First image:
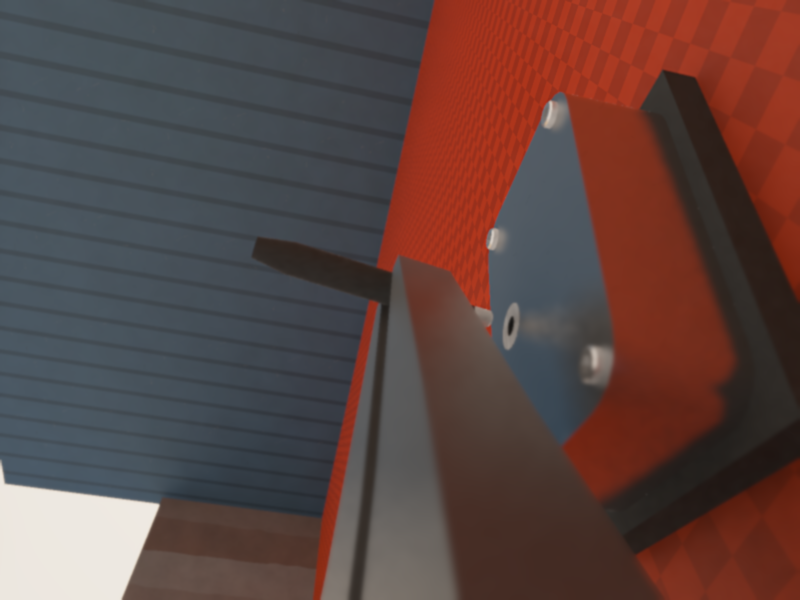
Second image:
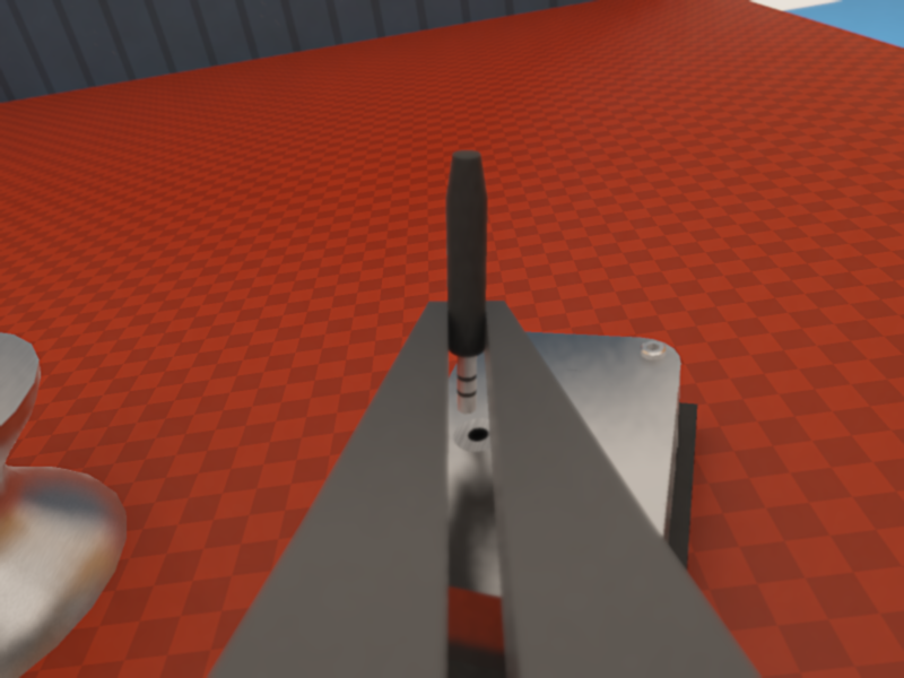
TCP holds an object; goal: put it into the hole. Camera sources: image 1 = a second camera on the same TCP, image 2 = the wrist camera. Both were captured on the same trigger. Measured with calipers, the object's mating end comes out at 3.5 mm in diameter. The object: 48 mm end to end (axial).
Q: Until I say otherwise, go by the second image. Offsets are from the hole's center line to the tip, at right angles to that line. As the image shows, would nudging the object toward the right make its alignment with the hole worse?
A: No
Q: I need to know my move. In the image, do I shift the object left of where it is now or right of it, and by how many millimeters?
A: Right of it, 1.3 mm
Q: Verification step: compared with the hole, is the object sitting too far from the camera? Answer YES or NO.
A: YES
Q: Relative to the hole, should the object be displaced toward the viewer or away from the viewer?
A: Toward the viewer
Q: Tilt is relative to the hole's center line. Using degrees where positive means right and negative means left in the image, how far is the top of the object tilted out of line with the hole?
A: 8°
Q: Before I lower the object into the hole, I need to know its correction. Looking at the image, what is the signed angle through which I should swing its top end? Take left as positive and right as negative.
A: 8°
